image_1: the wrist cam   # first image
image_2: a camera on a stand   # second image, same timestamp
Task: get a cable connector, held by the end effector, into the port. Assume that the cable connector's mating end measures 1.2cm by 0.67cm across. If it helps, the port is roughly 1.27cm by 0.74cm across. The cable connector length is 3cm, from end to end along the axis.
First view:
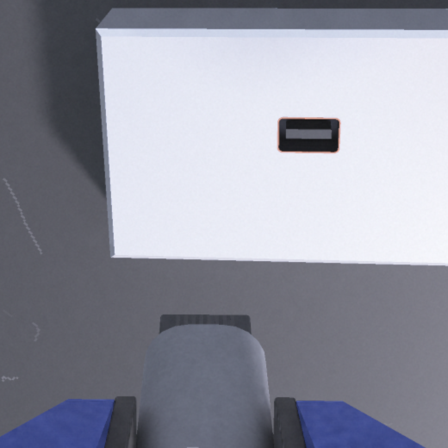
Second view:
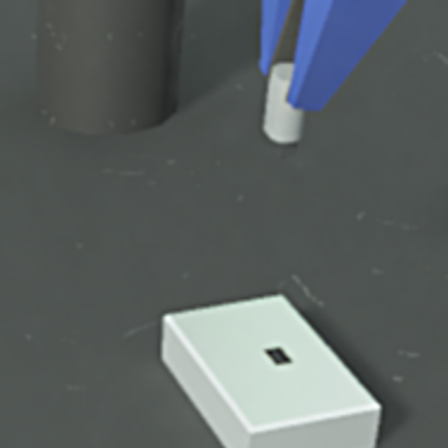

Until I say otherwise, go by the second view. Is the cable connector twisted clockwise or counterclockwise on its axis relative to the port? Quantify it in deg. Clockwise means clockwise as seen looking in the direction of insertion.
Clockwise, 2°
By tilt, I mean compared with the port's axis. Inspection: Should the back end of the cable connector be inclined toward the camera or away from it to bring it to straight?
The back end should be inclined 5° away from the camera.
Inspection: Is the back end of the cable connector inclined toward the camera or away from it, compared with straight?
The back end is inclined 5° toward the camera.
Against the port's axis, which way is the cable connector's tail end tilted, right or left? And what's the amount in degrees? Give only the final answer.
Right, 1°
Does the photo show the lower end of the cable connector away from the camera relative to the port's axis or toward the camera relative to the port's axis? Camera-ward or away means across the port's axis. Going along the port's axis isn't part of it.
Away
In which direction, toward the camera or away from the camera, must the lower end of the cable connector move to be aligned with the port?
Toward
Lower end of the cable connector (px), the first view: x=205, y=335
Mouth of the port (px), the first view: x=308, y=135
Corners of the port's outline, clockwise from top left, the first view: x=278, y=118, x=339, y=119, x=338, y=152, x=278, y=151
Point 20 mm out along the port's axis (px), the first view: x=310, y=170
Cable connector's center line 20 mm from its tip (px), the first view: x=204, y=430
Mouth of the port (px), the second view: x=278, y=356
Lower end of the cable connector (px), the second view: x=281, y=149
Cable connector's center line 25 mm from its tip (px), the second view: x=288, y=85
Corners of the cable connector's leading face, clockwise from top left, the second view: x=266, y=142, x=283, y=140, x=296, y=155, x=278, y=158
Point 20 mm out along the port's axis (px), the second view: x=283, y=311
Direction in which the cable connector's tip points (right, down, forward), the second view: [0.00, 0.71, 0.70]
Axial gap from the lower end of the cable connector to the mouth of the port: 80 mm
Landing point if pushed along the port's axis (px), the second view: x=262, y=337
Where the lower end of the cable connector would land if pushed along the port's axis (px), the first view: x=237, y=134
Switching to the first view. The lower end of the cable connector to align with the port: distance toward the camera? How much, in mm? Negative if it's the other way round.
1
